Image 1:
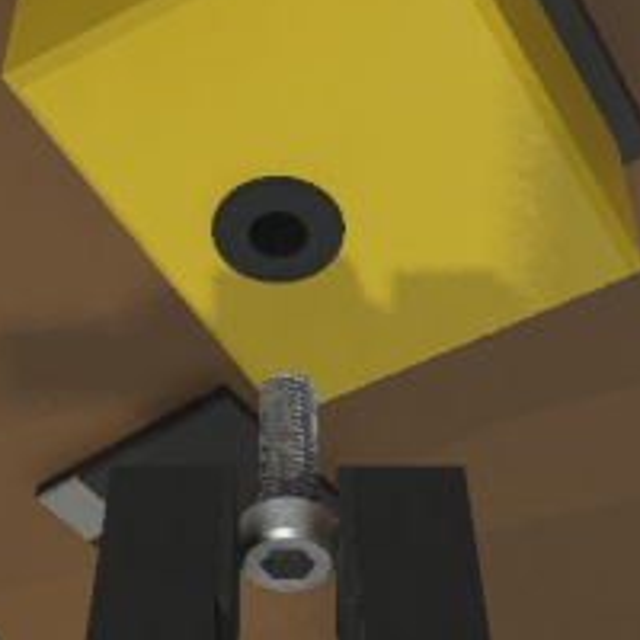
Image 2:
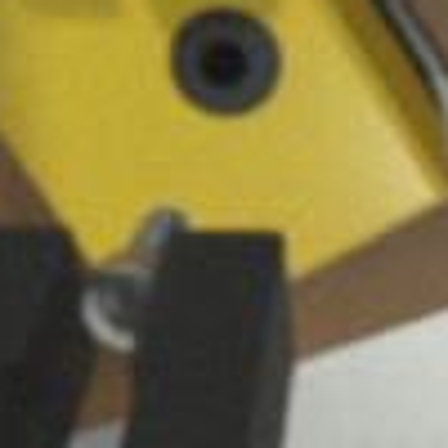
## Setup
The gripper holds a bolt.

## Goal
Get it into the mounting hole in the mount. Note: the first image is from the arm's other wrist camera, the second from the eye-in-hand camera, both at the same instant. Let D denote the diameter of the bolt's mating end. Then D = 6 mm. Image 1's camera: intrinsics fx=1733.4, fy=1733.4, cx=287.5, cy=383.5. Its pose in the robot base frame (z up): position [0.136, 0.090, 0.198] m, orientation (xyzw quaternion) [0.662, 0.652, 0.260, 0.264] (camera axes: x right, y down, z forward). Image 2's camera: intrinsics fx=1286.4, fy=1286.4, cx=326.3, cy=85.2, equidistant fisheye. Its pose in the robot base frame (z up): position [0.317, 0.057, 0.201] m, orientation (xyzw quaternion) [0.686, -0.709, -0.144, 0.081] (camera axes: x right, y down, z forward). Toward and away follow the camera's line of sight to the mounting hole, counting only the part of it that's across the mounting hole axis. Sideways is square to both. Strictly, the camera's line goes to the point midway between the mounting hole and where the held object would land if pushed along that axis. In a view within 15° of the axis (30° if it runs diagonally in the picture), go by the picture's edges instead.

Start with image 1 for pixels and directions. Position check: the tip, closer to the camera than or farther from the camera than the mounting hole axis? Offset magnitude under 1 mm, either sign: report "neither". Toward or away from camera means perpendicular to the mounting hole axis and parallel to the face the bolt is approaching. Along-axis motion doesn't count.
Closer
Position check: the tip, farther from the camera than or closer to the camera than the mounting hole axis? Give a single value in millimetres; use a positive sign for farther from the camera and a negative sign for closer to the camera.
-8.3
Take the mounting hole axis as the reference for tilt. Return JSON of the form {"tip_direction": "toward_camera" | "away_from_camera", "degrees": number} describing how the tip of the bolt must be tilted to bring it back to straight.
{"tip_direction": "away_from_camera", "degrees": 3.5}
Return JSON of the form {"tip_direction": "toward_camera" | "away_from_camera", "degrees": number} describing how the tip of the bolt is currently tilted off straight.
{"tip_direction": "toward_camera", "degrees": 3.5}
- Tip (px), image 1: [288, 391]
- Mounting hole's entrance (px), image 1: [278, 235]
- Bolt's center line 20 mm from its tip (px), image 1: [287, 548]
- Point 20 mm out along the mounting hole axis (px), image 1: [277, 347]
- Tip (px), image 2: [167, 228]
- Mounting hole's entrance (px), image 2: [223, 64]
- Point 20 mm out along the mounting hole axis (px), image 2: [197, 113]
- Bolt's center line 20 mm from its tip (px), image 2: [128, 301]
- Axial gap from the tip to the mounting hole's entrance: 35.6 mm
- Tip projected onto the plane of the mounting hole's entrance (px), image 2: [218, 121]
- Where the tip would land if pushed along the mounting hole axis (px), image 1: [288, 178]
